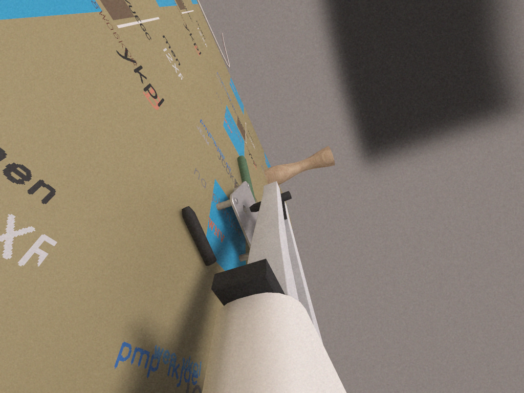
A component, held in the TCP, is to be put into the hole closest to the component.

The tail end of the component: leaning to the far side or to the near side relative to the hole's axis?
far side

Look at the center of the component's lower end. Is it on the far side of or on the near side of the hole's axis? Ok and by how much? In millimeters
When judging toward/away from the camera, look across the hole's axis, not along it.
Hard to tell from this view: probably between 6.0 mm to the near side and 6.0 mm to the far side. A closer look or another angle would help.

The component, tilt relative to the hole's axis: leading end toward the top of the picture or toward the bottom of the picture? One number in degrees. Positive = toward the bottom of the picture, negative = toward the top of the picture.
2
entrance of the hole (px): (244, 209)
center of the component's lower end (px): (250, 209)
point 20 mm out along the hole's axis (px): (268, 201)
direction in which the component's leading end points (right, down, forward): [-0.93, 0.35, -0.08]
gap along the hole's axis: 4.7 mm
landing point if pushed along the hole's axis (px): (244, 211)
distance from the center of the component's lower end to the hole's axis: 3.1 mm
